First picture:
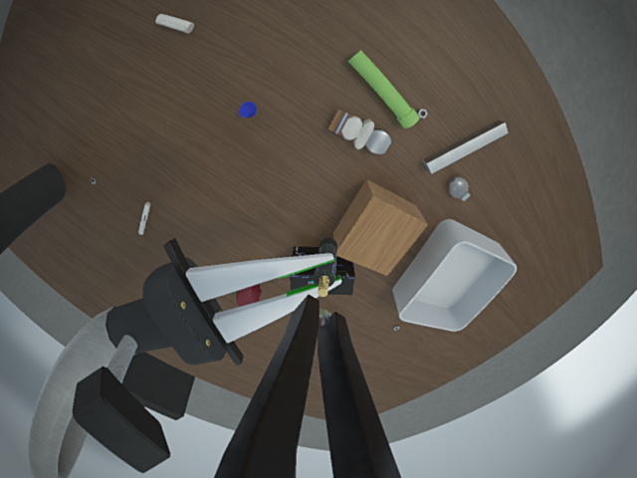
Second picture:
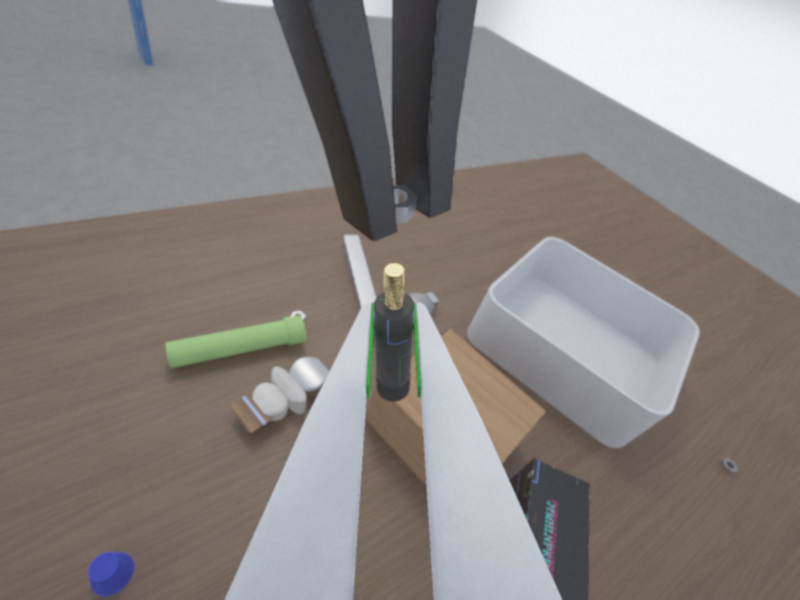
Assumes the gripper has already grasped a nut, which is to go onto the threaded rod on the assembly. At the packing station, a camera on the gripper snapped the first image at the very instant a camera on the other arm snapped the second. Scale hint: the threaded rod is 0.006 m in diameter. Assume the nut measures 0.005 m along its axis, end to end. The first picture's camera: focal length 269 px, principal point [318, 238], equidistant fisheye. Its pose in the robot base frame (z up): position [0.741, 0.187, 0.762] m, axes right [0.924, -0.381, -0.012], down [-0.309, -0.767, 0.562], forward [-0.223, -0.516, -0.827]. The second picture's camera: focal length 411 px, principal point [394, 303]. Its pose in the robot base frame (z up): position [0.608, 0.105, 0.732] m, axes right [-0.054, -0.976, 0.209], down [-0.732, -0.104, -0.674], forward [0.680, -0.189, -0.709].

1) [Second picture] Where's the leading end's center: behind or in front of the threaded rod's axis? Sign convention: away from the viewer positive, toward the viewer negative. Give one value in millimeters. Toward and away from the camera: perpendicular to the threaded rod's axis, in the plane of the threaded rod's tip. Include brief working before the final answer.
The second picture: leading end at [394, 212], threaded rod at [394, 269]
The first picture: leading end at [319, 315], threaded rod at [322, 292]
Let g be the gap along the axis, d the offset away from the second picture's camera, and s the offset to the right in the second picture
s ≈ 0.0 mm
In the second picture it looks 15.1 mm out along the axis: 0.74 g + 0.67 d = 15.1
In the first picture it looks 0.0 mm across the axis (right is positive): 0.91 d + 0.41 s = 0.0
Solving: g = 20.4 mm, d = 0.0 mm
=> 0.0
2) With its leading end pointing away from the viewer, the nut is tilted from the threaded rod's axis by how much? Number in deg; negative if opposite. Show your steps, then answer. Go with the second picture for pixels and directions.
If it were straight, the nut would be seen about 55° from end-on
It's seen about 54° from end-on
Its rear end leans 55 - 54 = 1° toward the viewer, so its leading end points away from the viewer
=> 1
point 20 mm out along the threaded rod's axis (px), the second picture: [394, 213]
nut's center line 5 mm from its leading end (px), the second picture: [395, 196]
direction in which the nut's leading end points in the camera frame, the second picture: [-0.05, 0.66, 0.75]
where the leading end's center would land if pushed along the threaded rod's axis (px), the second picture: [394, 269]
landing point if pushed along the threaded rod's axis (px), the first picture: [322, 292]
